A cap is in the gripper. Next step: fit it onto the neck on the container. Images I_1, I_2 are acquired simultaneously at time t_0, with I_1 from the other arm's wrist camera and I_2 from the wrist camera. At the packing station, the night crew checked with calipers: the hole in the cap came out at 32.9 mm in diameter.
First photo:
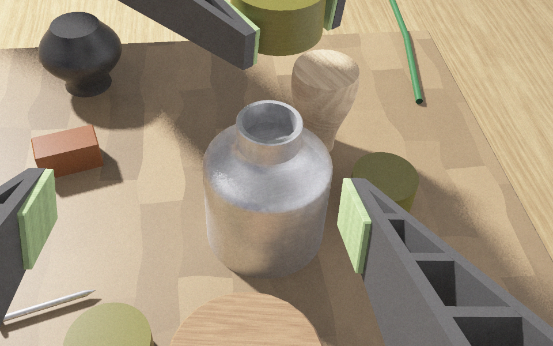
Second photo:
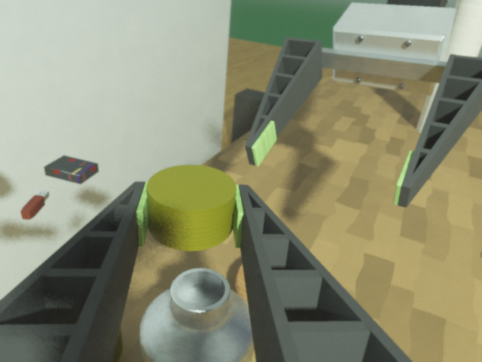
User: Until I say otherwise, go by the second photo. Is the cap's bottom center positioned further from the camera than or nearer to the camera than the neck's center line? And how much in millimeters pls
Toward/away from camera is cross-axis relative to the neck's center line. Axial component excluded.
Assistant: 4.8 mm nearer
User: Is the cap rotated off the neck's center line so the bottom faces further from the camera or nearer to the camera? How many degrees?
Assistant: 0.0°
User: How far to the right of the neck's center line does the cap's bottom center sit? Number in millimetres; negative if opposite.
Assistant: -5.8
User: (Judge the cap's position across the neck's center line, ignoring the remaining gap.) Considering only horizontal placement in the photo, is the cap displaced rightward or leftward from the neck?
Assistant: It's displaced leftward.
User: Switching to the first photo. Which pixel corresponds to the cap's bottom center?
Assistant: [276, 29]
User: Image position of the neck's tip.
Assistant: [269, 121]
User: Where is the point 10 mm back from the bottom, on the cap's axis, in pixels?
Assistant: [277, 7]
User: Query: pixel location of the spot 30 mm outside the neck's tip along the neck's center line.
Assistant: [271, 68]
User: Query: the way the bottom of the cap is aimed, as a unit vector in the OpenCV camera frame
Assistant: [-0.04, 0.68, 0.73]
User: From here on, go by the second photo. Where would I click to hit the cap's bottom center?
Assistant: [191, 224]
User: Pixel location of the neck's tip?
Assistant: [200, 288]
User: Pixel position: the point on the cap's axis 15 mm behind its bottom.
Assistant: [192, 195]
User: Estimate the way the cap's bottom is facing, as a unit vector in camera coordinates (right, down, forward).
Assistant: [-0.09, 0.87, 0.49]
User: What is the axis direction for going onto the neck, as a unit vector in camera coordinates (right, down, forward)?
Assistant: [-0.09, 0.87, 0.49]
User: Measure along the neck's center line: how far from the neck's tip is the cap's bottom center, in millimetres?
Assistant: 44.3 mm
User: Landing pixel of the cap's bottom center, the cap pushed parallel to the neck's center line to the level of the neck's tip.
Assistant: [189, 294]
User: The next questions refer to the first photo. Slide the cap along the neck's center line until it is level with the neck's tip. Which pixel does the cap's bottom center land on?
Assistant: [272, 110]
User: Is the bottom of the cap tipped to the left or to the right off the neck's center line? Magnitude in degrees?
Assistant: 0.0°
